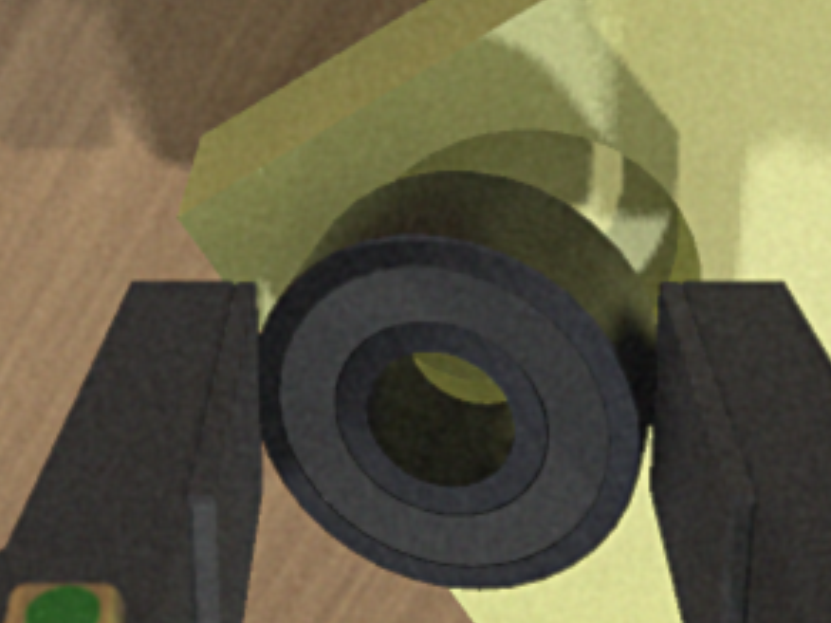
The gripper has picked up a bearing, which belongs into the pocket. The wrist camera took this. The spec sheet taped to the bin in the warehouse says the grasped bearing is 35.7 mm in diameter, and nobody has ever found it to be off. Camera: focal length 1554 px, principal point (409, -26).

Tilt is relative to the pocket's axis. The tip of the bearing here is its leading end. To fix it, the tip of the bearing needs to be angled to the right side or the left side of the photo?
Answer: It needs to be angled to the left side.

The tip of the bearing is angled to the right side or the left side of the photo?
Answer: It is angled to the right side.

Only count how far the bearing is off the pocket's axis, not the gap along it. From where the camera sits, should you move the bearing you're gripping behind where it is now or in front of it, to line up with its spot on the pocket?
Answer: Behind

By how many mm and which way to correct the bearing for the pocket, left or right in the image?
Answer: 5.2 mm right

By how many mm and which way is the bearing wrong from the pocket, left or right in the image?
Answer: 5.2 mm left

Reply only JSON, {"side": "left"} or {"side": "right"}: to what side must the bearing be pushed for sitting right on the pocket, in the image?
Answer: {"side": "right"}
